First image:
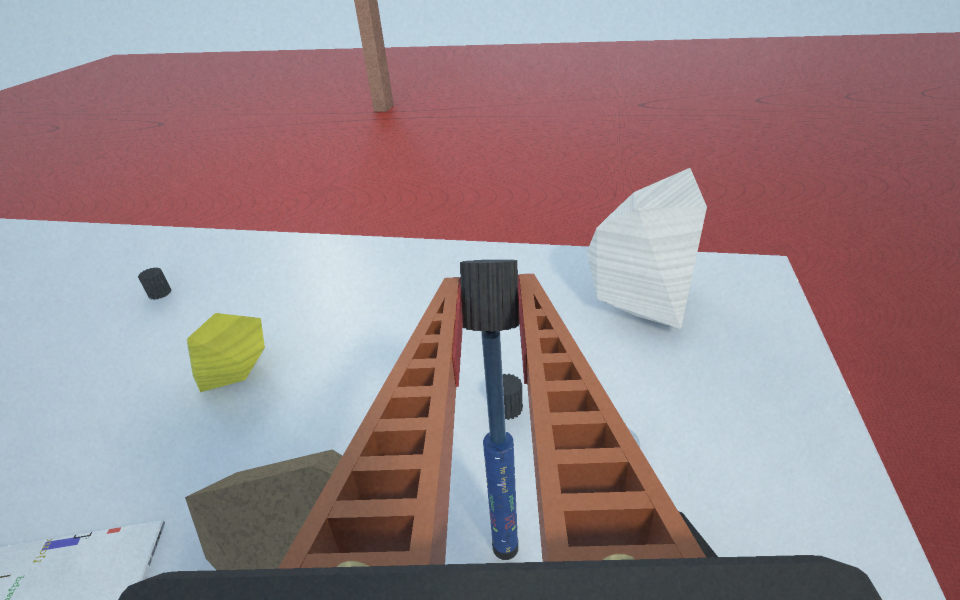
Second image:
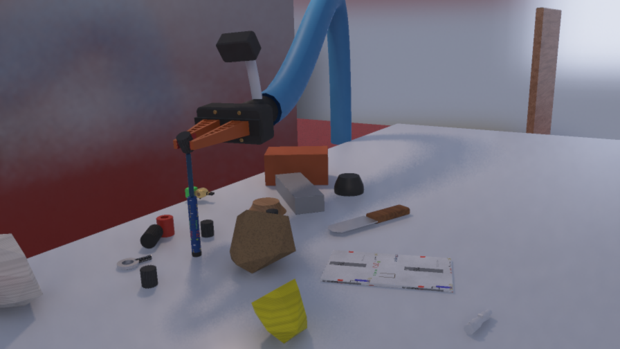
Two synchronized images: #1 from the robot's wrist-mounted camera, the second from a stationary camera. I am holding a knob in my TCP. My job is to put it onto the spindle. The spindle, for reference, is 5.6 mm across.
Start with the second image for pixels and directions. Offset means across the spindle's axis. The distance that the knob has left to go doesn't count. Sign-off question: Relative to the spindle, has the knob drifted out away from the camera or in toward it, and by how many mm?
Out away from the camera, 3 mm
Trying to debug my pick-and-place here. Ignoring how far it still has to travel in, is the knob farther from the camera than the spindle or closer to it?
Farther
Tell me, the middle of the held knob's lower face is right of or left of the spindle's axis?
Right
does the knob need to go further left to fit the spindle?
yes
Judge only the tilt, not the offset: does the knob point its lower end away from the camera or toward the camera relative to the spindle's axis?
Away
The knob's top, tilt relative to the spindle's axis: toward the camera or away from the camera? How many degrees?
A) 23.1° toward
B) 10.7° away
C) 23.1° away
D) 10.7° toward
A
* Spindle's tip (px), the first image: [490, 329]
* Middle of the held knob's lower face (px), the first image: [490, 326]
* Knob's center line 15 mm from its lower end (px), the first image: [489, 273]
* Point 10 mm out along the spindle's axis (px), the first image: [488, 302]
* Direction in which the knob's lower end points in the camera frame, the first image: [0.03, 0.99, 0.14]
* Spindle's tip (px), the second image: [188, 153]
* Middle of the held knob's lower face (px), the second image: [189, 148]
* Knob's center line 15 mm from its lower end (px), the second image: [184, 138]
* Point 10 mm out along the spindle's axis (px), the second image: [187, 144]
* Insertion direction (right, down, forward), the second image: [0.02, 0.97, 0.25]
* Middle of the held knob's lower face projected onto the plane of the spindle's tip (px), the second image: [189, 152]
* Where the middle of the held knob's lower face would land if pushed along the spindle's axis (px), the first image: [491, 336]
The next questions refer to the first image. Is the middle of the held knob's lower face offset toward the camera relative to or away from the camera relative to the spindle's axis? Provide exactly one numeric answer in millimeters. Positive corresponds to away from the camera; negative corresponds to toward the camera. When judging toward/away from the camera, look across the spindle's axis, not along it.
-3
